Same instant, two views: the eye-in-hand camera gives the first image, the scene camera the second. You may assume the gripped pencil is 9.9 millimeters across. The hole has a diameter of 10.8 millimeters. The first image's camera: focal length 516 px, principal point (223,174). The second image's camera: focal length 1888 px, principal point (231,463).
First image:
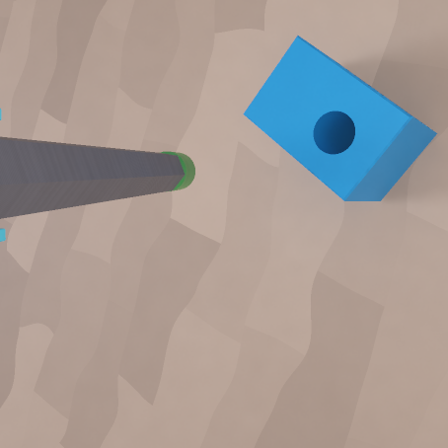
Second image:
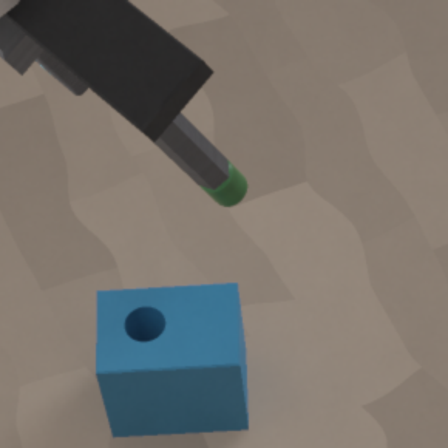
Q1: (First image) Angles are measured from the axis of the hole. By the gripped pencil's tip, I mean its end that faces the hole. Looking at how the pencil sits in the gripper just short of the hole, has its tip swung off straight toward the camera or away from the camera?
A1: Its tip has swung 22.0° away from the camera.
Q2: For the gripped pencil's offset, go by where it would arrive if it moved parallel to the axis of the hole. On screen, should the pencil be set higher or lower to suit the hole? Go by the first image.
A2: higher
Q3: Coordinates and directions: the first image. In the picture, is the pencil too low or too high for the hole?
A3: It's too low in the picture.
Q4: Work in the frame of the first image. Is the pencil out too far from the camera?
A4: Yes
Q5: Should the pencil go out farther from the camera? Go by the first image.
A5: No
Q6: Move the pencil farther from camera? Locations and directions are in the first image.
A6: No
